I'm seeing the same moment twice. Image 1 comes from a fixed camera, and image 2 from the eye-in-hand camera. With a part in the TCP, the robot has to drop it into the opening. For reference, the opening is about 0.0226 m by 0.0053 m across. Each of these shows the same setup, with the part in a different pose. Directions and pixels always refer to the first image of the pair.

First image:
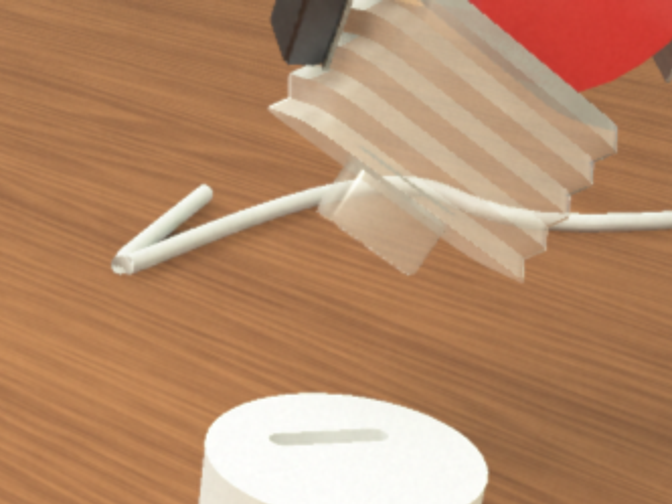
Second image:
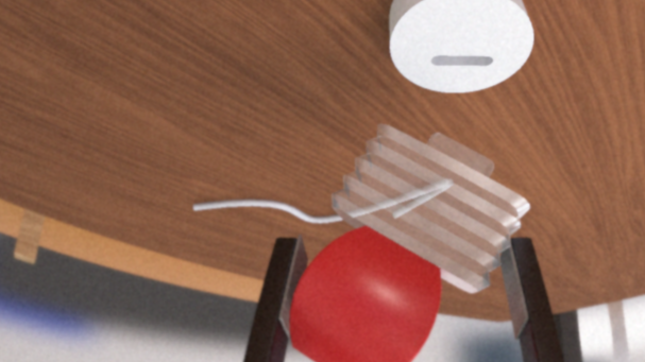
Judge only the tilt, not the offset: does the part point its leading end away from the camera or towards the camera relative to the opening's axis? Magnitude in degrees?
22° towards
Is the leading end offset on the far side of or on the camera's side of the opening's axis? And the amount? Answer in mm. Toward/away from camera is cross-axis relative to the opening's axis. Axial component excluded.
6 mm to the far side
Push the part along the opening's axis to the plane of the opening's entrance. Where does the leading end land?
(335, 424)

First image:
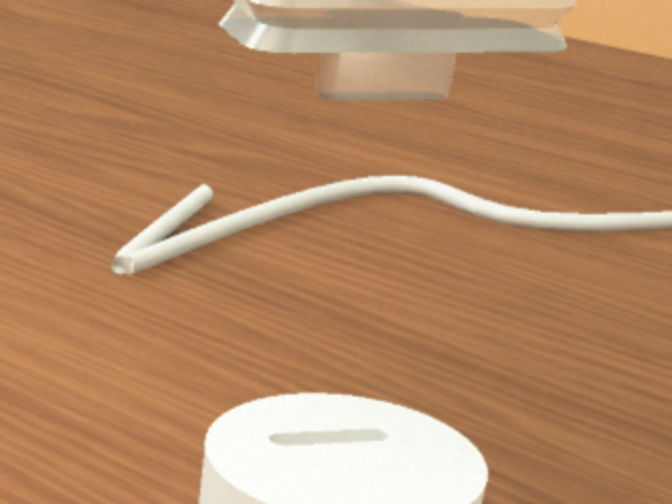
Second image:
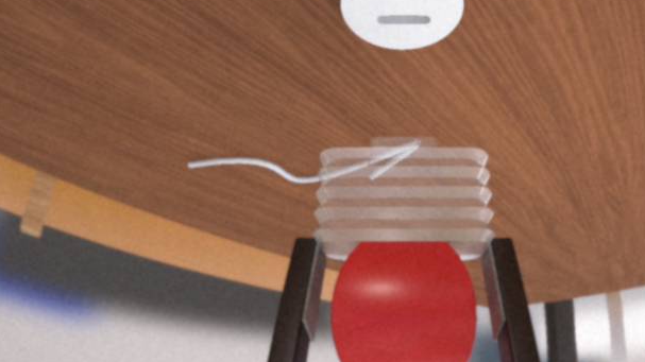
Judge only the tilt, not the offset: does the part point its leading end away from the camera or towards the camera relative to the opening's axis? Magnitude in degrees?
0°
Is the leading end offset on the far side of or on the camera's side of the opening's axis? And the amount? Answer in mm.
0 mm
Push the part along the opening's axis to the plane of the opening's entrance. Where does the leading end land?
(328, 437)

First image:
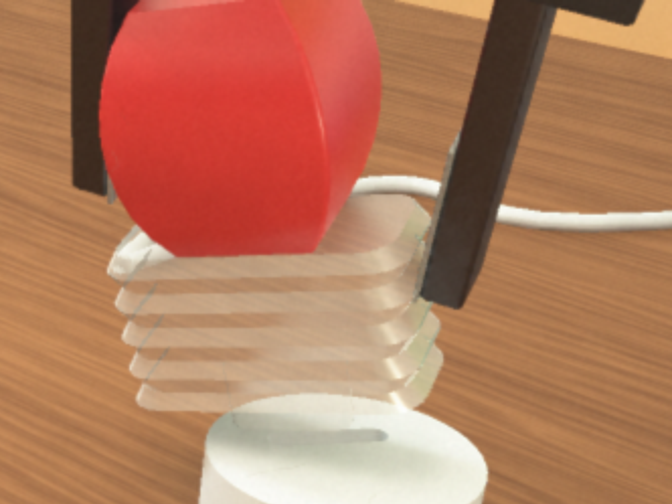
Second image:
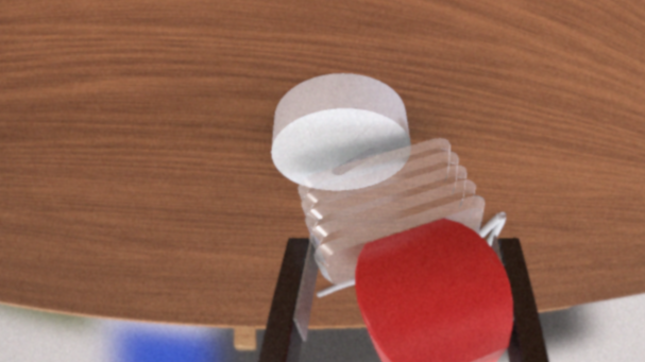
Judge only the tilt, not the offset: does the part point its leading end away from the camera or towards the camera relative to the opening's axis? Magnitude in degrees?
6° away
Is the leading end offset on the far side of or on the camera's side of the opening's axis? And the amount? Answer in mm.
4 mm to the camera's side
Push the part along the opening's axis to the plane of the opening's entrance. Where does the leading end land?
(290, 442)

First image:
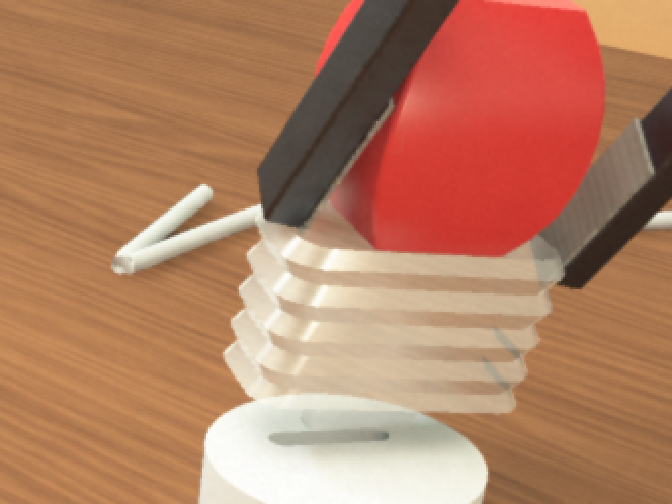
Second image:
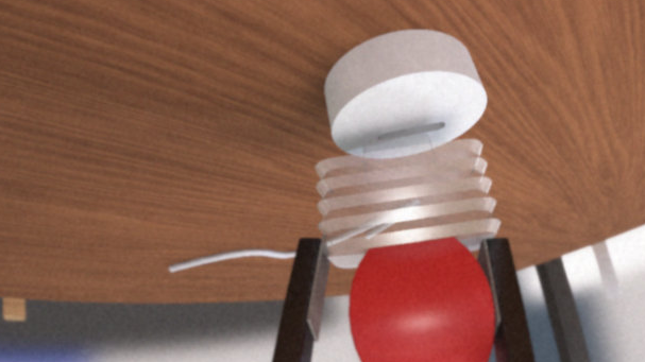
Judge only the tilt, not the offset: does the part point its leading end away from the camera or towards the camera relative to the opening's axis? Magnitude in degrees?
1° away
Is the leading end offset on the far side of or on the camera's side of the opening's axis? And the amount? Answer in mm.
4 mm to the far side
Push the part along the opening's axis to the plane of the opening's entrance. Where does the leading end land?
(355, 431)
